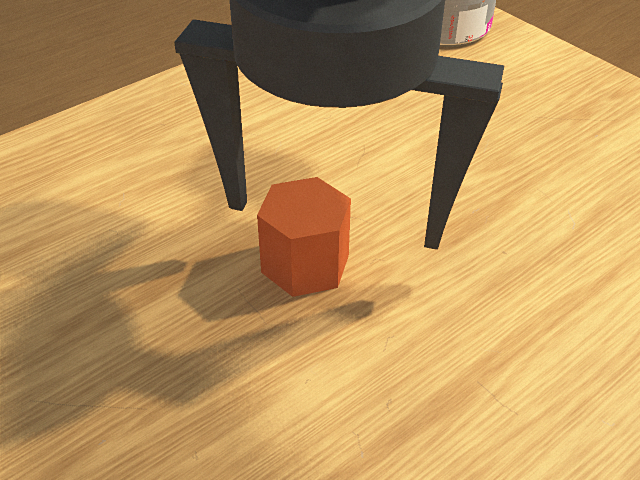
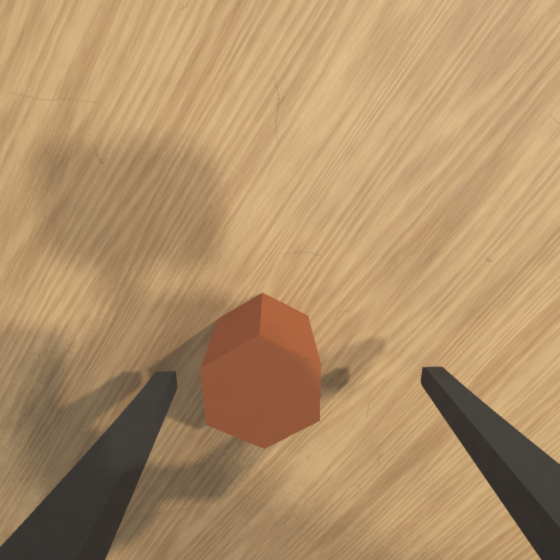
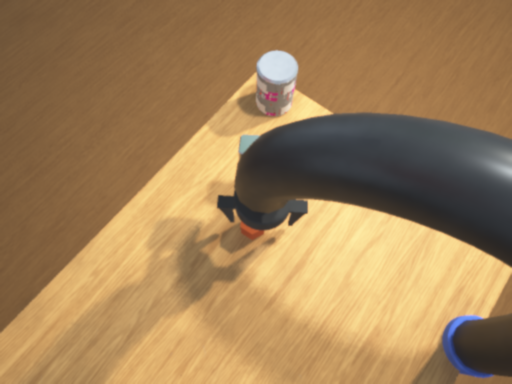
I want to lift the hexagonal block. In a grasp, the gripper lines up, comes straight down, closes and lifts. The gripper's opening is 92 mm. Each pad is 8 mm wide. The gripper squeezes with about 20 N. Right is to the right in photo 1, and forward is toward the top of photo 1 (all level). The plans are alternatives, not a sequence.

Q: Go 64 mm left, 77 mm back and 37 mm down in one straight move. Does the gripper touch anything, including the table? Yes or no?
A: Yes

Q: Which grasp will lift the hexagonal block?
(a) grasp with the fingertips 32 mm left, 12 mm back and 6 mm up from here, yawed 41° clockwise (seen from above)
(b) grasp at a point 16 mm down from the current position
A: (b)

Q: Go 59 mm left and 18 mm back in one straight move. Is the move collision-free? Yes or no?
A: Yes

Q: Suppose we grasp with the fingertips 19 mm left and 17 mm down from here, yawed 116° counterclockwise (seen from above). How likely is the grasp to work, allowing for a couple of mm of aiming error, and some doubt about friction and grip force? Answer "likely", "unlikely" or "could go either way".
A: likely

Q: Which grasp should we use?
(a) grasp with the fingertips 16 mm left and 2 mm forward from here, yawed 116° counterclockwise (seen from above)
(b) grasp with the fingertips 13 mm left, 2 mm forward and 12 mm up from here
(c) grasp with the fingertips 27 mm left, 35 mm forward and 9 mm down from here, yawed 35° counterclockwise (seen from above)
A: (a)

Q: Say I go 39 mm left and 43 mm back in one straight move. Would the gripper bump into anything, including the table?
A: No.
